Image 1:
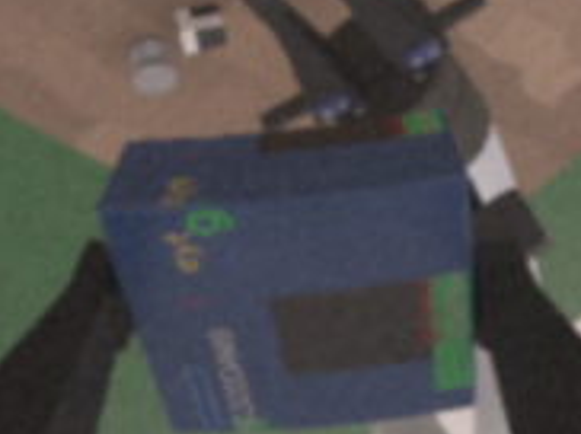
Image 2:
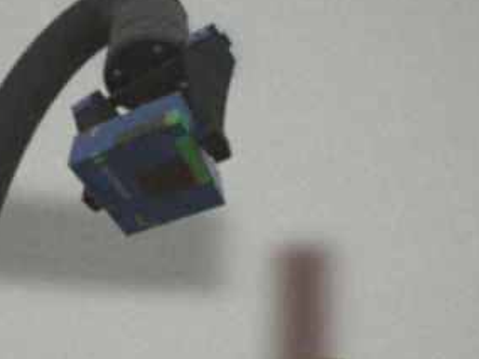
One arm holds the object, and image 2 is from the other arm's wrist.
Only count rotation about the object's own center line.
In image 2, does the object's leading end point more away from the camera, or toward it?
toward

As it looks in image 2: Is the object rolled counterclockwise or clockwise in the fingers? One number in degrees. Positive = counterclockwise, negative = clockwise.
-8

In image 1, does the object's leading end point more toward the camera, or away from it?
away
